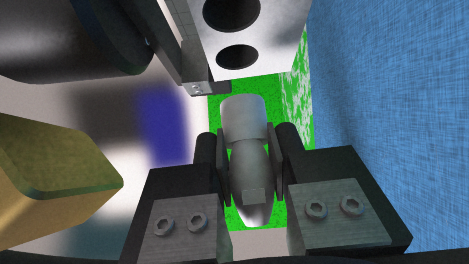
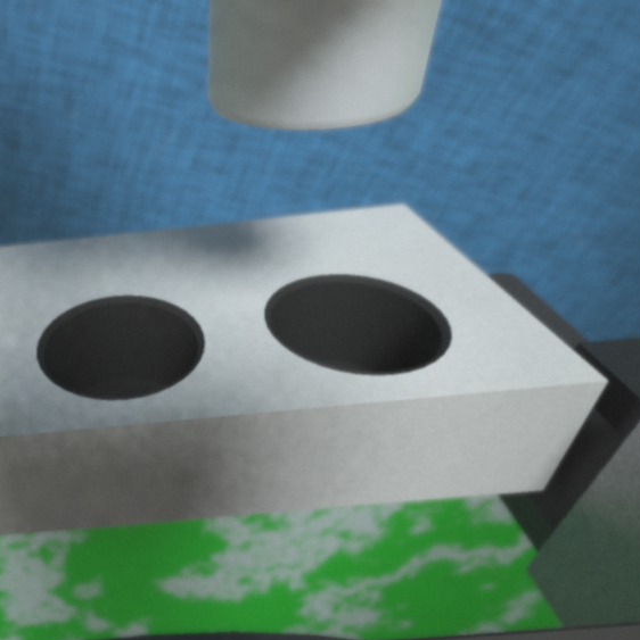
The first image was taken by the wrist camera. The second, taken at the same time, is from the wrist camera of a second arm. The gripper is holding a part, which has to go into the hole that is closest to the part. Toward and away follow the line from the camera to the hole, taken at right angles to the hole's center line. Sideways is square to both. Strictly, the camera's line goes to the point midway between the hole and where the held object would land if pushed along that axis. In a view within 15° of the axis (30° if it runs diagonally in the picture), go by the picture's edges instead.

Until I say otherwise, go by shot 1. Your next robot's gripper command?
Shift the part 9.5 mm away from the camera. Then guide it straight in.
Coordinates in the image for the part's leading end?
[241, 102]
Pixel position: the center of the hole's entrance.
[237, 58]
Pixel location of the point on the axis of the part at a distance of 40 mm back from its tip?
[253, 198]
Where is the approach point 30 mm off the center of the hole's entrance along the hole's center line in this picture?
[244, 113]
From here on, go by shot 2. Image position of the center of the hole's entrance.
[353, 318]
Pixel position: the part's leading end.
[307, 99]
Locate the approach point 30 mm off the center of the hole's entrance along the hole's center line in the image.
[406, 69]
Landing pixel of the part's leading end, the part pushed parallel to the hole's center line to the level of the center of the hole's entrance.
[279, 327]
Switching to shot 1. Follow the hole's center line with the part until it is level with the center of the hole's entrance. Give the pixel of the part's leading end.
[234, 46]
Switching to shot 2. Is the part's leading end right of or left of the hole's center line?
left
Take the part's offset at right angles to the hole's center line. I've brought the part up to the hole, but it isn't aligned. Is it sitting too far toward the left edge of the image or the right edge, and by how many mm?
The left edge, 8.5 mm
